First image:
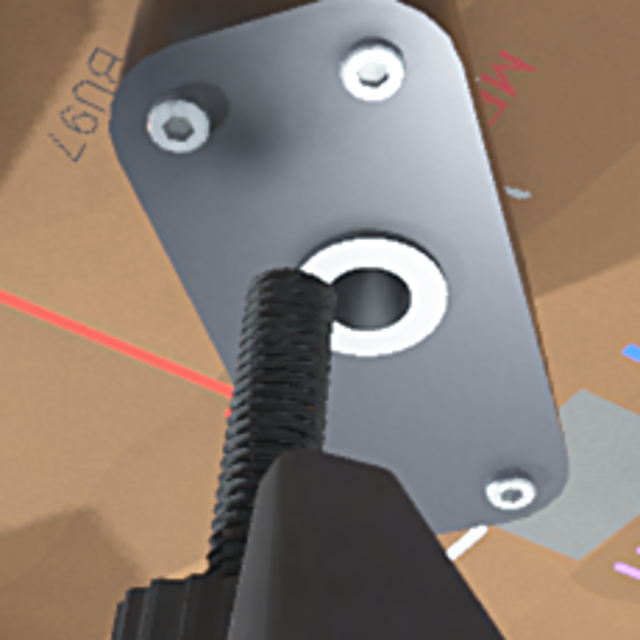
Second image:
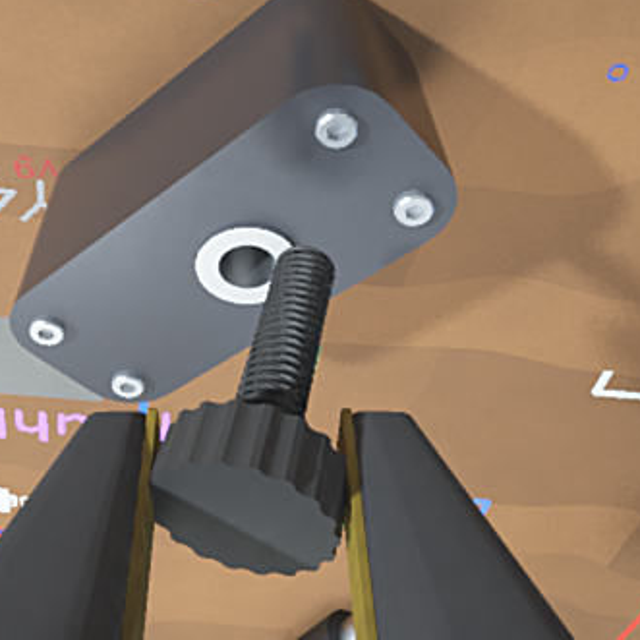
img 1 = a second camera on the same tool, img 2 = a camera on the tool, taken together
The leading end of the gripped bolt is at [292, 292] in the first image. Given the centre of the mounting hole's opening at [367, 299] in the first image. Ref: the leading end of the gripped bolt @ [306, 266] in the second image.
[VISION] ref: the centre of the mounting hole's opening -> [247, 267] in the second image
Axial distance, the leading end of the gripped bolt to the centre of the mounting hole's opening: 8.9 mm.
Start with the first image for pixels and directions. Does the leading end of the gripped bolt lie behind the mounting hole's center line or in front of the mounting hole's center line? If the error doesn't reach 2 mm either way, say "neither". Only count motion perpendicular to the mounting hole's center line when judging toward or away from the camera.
In front
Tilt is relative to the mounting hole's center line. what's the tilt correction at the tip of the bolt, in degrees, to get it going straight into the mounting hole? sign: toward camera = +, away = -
-12°
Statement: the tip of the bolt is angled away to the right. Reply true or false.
true
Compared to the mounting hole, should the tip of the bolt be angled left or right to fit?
Left.
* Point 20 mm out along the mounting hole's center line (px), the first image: [379, 518]
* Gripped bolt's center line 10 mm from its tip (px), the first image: [275, 429]
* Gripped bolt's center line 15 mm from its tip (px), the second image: [274, 389]
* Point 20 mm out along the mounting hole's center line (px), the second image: [247, 415]
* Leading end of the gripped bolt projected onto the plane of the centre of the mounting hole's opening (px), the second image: [301, 209]
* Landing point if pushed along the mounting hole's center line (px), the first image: [294, 208]
